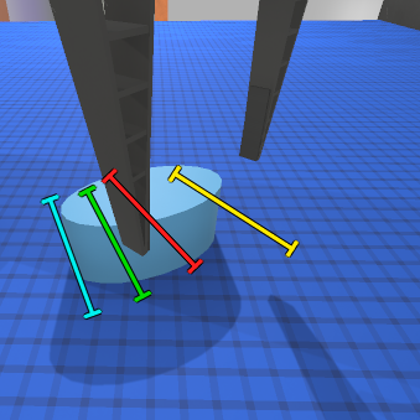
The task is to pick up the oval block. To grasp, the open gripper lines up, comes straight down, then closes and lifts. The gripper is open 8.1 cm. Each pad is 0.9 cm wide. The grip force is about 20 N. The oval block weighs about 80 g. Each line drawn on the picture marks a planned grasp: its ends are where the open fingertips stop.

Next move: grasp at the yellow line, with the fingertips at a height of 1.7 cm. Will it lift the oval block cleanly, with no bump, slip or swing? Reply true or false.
false
